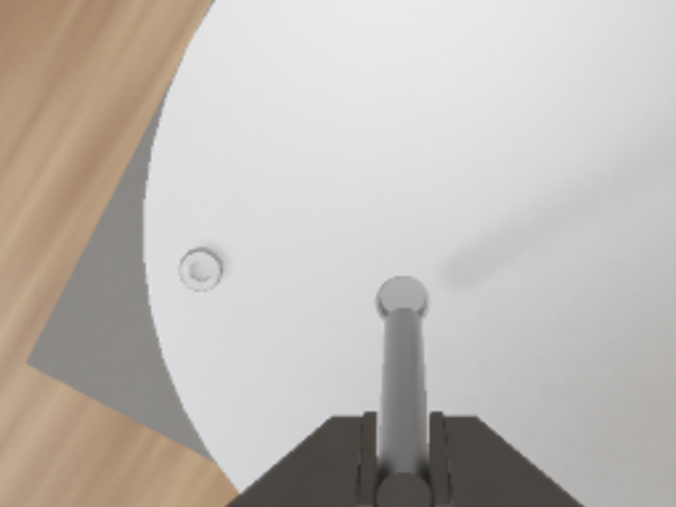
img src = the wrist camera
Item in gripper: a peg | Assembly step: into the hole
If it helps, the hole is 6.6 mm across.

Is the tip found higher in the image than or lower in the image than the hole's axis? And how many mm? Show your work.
Tip at (403, 326), hole at (402, 302)
Gap along the axis ≈ 11.0 mm
Pushed straight in, it lands at (403, 306)
Its miss has a component of 4.2 px toward the bottom of the picture
Scale that way ≈ 7.19 px/mm
Offset = 4.2 / 7.19 = 0.6 mm
So: lower, 0.6 mm

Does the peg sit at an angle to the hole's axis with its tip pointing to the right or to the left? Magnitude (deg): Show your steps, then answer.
Tip at (403, 326)
50 mm back along its center line: (403, 447)
If it were straight, that would be at (404, 447)
The difference has a component of 0.8 px to the left
At about 9.98 px/mm, that's 0.8 / 9.98 = 0.1 mm
Its rear end leans asin(0.1 / 50) = 0° that way
So: 0 degrees

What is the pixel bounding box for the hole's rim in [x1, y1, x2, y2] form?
[378, 278, 427, 325]

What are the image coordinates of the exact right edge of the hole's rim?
(427, 302)

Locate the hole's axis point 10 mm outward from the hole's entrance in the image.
(403, 320)

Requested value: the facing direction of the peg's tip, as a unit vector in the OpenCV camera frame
[0.00, -0.27, 0.96]
